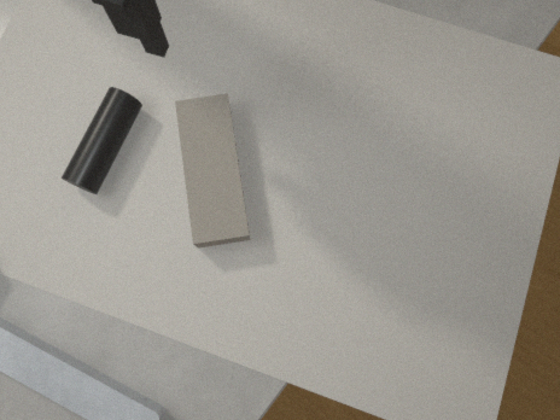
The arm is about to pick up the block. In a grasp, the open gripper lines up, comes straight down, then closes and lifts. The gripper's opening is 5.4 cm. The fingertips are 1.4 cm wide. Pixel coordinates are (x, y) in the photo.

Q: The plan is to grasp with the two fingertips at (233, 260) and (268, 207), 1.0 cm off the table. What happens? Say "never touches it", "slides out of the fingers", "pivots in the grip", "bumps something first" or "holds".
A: slides out of the fingers
